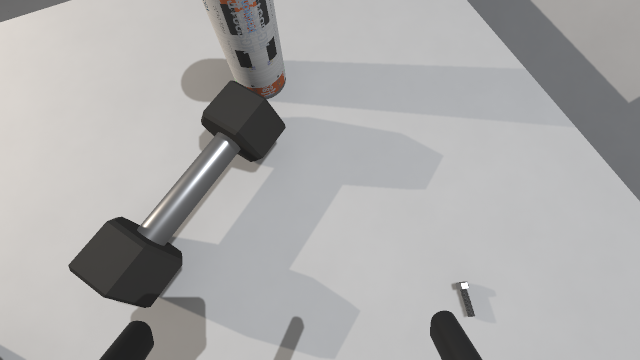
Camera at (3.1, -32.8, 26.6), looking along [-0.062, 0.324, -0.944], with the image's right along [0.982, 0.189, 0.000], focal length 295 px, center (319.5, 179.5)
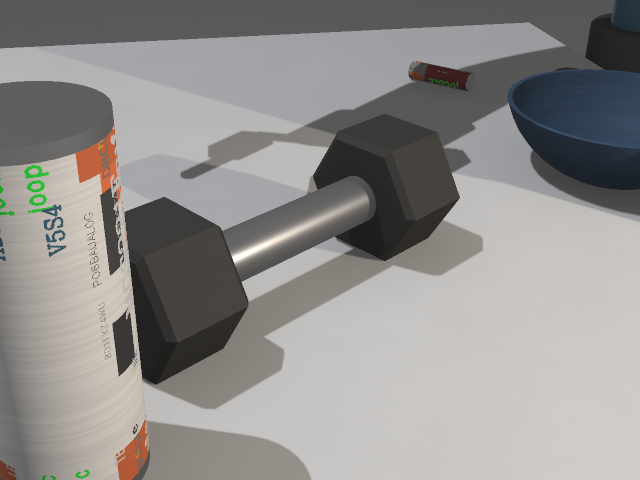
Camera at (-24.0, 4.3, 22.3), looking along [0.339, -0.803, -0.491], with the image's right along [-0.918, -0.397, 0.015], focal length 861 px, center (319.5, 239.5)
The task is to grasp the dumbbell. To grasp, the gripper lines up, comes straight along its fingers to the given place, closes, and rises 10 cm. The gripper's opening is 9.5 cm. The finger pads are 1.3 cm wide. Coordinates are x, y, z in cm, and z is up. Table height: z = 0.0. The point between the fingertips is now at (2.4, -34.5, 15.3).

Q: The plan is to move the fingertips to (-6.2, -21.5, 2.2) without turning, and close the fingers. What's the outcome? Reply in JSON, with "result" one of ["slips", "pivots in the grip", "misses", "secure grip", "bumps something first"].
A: {"result": "pivots in the grip"}

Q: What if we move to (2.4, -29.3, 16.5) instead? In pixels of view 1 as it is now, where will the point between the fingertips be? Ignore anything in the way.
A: (320, 179)

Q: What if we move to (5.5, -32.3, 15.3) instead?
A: (386, 281)

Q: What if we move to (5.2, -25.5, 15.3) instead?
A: (397, 119)
